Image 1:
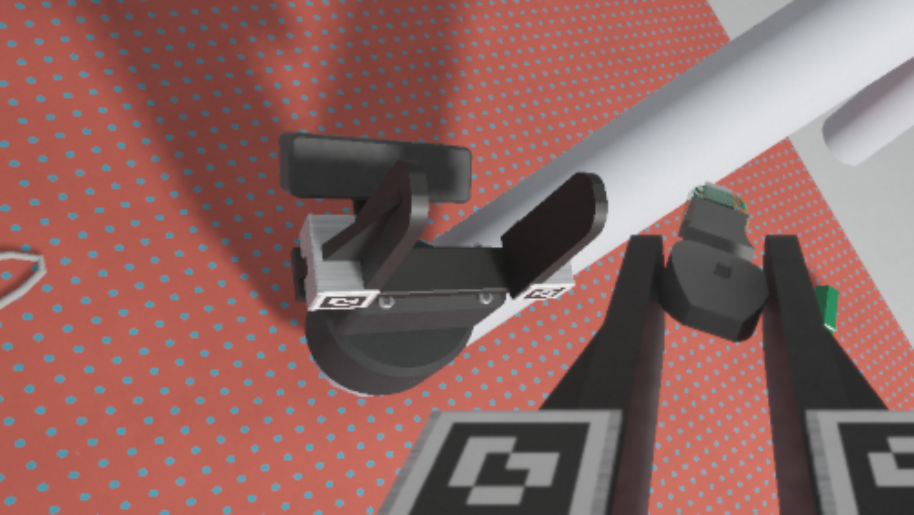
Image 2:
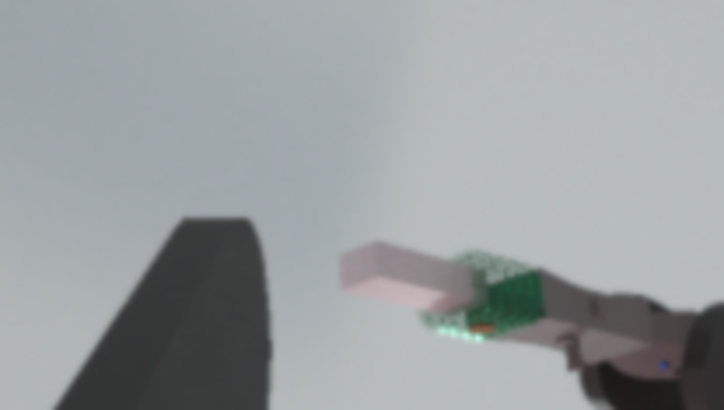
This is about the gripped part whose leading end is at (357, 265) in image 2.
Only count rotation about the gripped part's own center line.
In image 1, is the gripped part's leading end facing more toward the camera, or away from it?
away
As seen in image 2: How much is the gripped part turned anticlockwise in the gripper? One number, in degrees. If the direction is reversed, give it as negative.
19
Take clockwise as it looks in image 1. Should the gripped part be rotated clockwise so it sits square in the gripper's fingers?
no
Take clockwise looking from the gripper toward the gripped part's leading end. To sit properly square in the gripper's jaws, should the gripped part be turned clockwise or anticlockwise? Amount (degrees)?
19° anticlockwise
